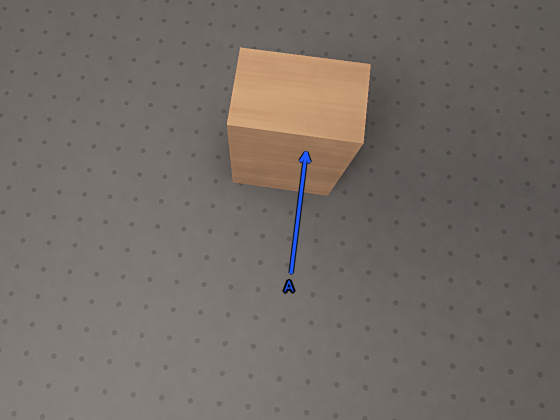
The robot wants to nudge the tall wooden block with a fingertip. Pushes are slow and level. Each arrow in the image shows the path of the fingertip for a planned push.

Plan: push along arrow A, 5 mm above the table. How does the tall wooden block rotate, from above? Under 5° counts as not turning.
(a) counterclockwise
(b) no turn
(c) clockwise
a
